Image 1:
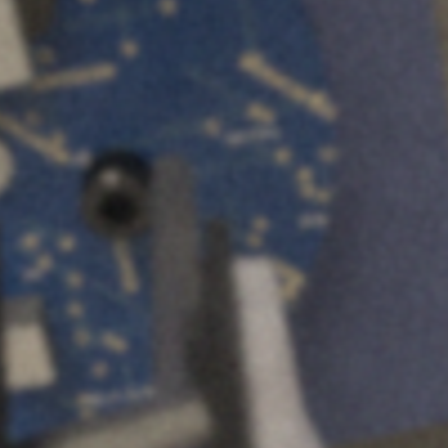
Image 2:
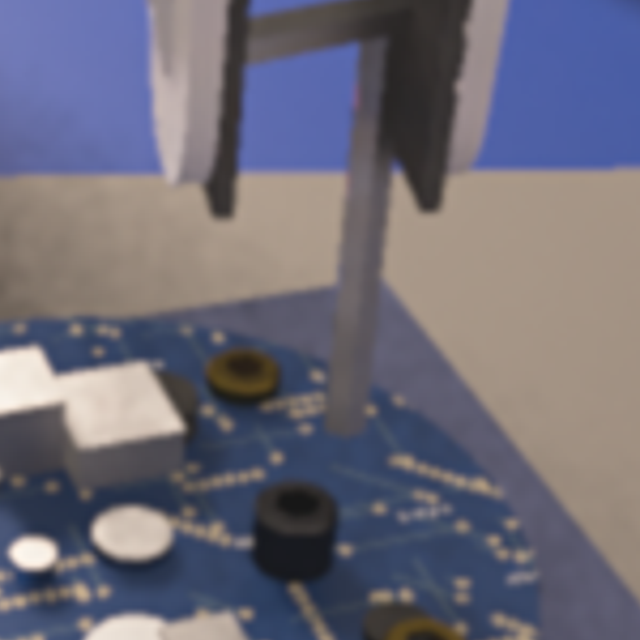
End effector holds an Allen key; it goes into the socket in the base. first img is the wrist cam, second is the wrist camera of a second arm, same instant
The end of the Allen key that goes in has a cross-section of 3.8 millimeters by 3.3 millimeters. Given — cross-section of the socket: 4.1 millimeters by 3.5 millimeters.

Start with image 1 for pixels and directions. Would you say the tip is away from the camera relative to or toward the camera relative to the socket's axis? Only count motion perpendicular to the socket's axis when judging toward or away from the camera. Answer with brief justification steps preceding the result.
Image 1: tip at [171, 170], socket at [117, 210]
Image 2: tip at [344, 426], socket at [297, 503]
Let g be the gap along the axis, d the offset away from image 1's camera, and s the offset to the right in image 1
s ≈ 4.7 mm
In image 1 it looks -3.5 mm out along the axis: 0.47 g + 0.88 d - 0.04 s = -3.5
In image 2 it looks 6.6 mm out along the axis: 0.79 g - 0.6 d + 0.15 s = 6.6
Solving: g = 3.3 mm, d = -5.5 mm
=> Toward
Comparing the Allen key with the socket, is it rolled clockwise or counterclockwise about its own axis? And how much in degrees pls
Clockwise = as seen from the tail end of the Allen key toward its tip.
Hard to tell from this view: somewhere between 14° clockwise and 14° counterclockwise. I'd look again from closer, or from another side.
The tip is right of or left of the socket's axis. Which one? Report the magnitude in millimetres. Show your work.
Tip at [171, 170], socket at [117, 210]
Gap along the axis ≈ 3.3 mm
Pushed straight in, it lands at [171, 154]
Its miss has a component of 53.7 px right
Scale that way ≈ 11.41 px/mm
Offset = 53.7 / 11.41 = 4.7 mm
=> Right, 4.7 mm
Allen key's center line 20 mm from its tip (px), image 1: [176, 288]
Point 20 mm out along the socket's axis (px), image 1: [113, 332]
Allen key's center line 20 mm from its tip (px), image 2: [365, 213]
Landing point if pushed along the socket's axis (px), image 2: [340, 458]
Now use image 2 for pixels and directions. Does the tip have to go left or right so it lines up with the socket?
Left
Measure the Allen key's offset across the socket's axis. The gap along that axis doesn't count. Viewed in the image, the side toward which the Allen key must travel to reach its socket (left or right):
Left
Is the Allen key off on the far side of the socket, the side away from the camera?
Yes
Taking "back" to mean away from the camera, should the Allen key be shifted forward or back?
forward
